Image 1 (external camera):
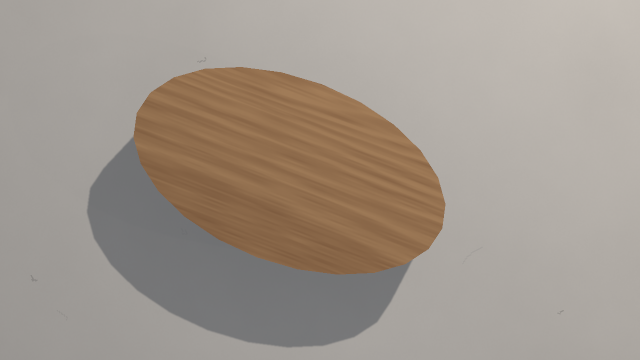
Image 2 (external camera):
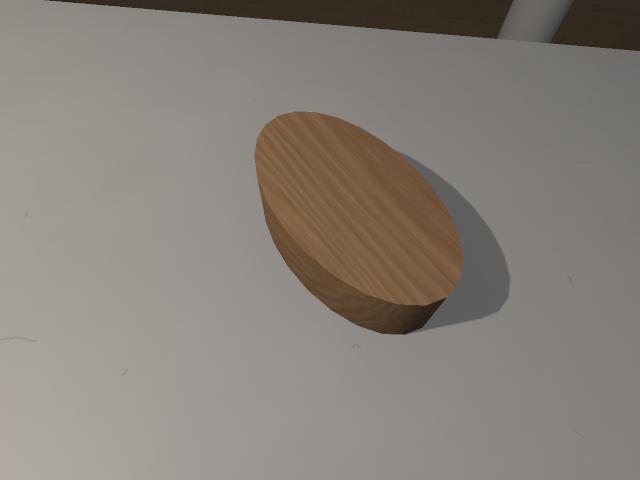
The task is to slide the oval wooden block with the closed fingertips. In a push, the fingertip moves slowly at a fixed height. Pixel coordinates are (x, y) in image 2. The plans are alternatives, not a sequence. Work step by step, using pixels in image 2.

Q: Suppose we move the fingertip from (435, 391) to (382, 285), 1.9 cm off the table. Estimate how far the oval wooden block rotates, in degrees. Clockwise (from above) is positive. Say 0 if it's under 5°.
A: Center of mass: (346, 214)
Looking along the push, its line passes 0.1 cm right of the center of mass.
That leaves almost no lever to turn it.
Answer: 0

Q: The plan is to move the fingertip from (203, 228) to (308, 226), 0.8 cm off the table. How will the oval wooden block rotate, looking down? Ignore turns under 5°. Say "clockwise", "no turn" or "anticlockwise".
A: Center of mass: (346, 214)
Looking along the push, its line passes 0.1 cm left of the center of mass.
That leaves almost no lever to turn it.
Answer: no turn
